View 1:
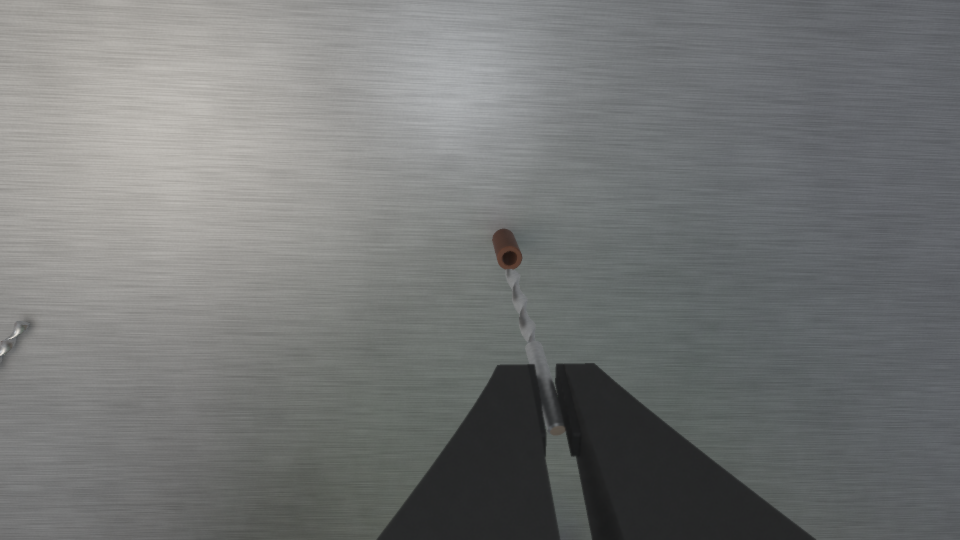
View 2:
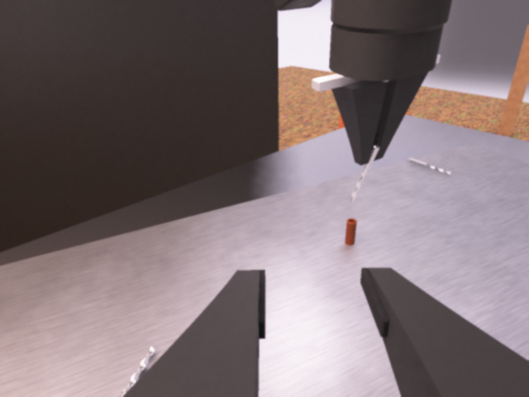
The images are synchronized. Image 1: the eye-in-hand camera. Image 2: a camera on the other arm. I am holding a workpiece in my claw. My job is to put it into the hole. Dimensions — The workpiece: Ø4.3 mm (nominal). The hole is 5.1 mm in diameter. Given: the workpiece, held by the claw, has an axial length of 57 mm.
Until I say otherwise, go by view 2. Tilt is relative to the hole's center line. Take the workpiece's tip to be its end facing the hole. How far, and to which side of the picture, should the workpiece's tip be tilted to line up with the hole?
15° to the right

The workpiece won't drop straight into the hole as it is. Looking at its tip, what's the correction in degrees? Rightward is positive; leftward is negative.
+15°

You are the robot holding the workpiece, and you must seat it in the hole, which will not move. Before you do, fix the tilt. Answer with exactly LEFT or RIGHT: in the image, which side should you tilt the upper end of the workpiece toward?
LEFT

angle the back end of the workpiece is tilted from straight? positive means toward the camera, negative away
+10°

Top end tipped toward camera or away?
toward

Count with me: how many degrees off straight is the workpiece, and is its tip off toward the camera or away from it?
10 degrees, away from the camera.

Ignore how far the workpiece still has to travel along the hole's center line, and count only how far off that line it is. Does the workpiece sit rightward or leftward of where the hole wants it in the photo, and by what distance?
Leftward, 2.2 mm

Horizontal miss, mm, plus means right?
-2.2 mm
